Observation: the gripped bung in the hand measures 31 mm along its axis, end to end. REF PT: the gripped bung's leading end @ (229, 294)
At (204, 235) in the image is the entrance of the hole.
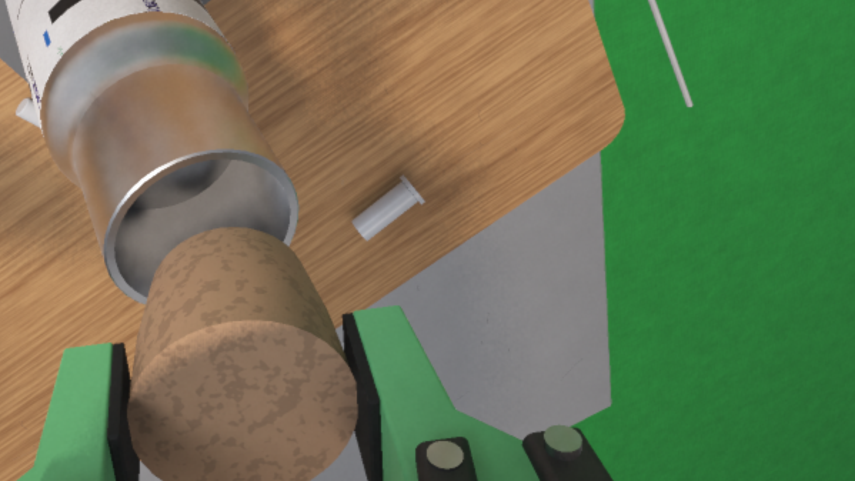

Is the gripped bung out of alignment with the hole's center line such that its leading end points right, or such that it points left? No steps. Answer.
Right
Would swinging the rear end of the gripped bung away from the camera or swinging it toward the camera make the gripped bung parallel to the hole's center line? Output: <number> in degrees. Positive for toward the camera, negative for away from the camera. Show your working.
If it were straight, the gripped bung would be seen about 48° from end-on
It's seen about 36° from end-on
Its rear end leans 48 - 36 = 12° toward the camera, so its leading end points away from the camera
Answer: -12
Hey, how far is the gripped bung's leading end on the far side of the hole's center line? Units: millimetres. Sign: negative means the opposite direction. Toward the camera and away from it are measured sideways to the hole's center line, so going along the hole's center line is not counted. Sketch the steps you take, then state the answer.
Leading end at (229, 294), hole at (204, 235)
Gap along the axis ≈ 10.7 mm
Pushed straight in, it lands at (212, 256)
Its miss has a component of 22.7 px away from the camera
Scale that way ≈ 3.81 px/mm
Offset = 22.7 / 3.81 = 6.0 mm
Answer: 6.0
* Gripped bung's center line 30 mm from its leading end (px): (243, 413)
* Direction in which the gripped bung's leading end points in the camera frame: [-0.09, -0.40, 0.91]
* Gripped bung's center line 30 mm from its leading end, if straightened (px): (289, 426)
